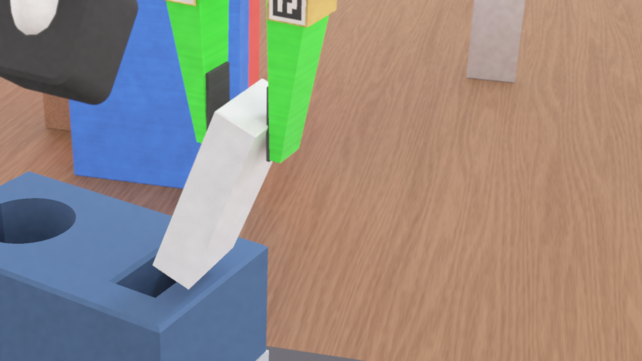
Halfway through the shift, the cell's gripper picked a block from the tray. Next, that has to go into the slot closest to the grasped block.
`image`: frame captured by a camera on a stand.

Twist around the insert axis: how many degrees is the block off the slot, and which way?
5.0°, counterclockwise

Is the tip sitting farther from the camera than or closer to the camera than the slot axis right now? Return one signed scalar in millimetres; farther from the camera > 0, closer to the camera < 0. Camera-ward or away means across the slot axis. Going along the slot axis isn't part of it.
-14.9

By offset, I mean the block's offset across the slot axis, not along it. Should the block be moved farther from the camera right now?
Yes

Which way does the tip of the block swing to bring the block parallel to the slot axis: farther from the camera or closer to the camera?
closer

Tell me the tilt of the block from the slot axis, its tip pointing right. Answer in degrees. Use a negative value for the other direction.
-18.3

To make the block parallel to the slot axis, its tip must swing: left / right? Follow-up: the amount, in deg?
right, 18.3 degrees

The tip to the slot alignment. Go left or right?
left

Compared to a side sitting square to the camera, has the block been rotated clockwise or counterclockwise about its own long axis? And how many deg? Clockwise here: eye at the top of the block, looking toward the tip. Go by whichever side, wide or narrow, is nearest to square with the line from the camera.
clockwise, 16.4 degrees

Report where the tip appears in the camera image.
[193, 256]

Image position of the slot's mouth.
[163, 266]

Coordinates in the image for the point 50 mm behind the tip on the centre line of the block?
[229, 173]

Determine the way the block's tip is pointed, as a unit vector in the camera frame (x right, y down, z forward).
[-0.37, 0.75, 0.55]

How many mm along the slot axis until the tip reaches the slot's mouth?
13.3 mm

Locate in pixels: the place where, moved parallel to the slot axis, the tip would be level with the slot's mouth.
[194, 282]
